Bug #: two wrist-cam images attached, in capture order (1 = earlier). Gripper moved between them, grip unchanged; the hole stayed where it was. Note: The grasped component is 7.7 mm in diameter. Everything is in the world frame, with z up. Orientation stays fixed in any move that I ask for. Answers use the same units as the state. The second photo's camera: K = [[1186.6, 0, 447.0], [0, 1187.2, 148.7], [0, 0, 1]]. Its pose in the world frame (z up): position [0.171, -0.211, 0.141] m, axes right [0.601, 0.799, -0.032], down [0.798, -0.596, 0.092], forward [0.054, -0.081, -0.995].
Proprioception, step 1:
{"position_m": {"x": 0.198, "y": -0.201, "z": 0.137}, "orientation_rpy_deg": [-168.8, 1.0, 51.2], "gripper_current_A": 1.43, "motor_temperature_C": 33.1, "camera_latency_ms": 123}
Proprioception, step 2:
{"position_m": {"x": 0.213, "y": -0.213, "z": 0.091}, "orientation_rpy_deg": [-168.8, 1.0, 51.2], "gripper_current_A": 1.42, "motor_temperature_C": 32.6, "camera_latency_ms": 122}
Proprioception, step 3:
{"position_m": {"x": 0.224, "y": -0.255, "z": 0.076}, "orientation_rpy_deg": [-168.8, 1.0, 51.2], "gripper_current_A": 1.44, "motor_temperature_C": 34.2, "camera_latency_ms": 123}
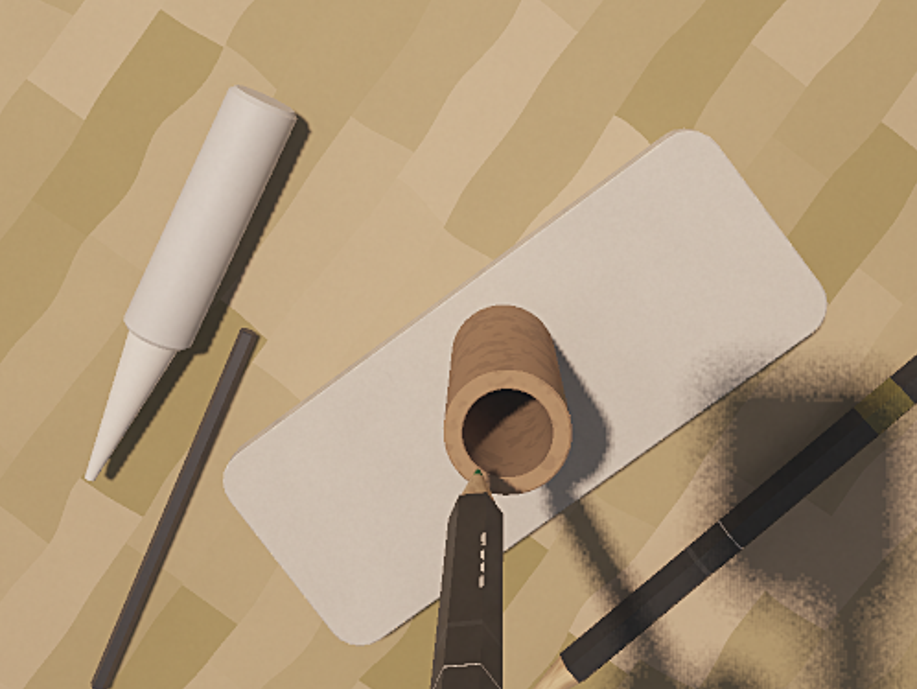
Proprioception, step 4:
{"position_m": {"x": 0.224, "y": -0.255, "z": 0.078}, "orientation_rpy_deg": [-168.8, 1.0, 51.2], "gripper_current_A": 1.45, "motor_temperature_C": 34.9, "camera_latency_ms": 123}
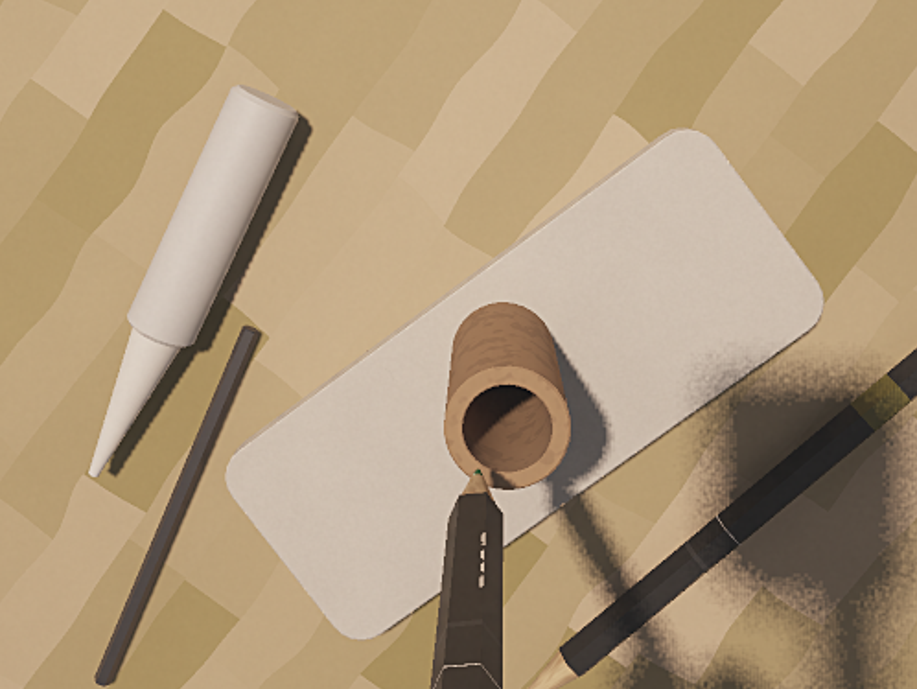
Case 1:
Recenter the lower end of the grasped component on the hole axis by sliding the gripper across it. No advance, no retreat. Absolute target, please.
{"x": 0.224, "y": -0.249, "z": 0.078}
